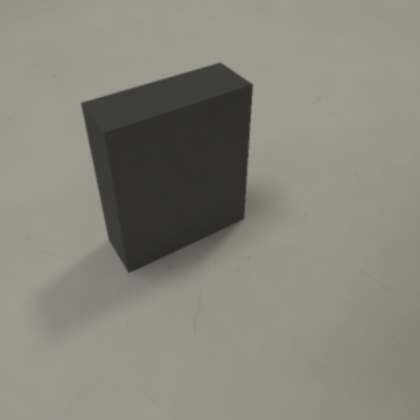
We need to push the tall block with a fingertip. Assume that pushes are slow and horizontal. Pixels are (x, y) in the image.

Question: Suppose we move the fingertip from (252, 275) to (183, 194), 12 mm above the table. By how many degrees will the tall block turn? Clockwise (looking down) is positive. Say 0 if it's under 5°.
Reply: -44
